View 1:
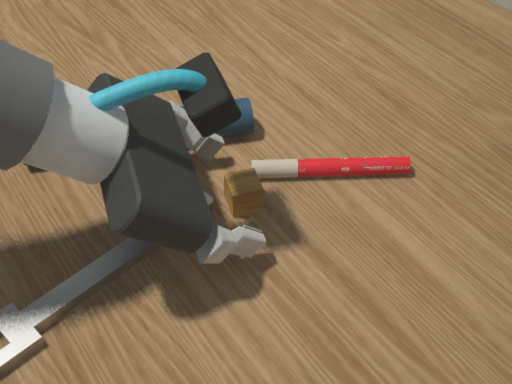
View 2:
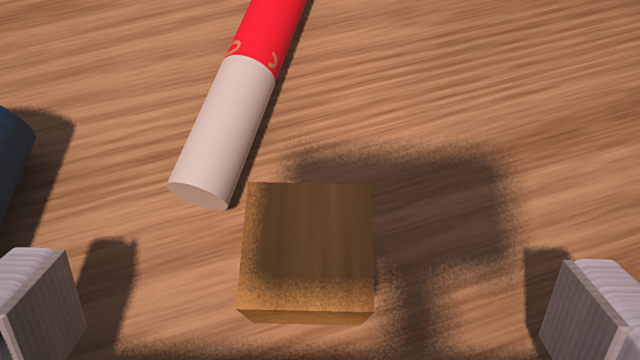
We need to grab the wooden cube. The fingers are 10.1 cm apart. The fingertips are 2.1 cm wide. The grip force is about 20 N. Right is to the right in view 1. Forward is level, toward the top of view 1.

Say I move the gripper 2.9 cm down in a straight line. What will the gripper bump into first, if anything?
The table
